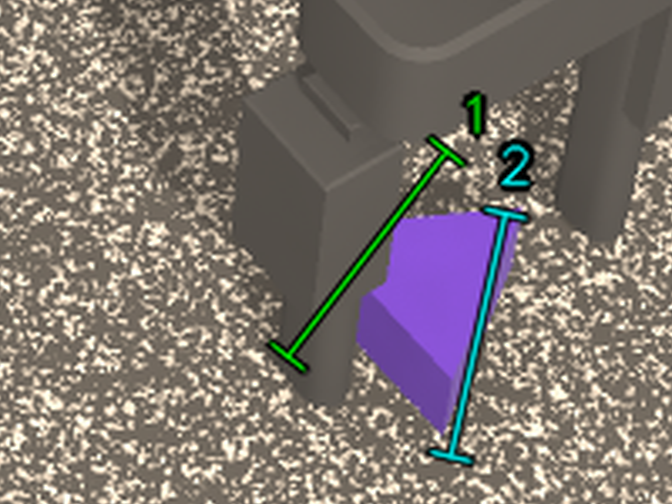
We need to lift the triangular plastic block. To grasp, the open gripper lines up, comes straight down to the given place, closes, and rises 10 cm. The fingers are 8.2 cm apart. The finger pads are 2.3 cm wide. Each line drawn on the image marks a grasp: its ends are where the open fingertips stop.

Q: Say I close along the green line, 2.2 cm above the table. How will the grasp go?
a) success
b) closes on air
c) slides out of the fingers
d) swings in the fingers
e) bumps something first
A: c
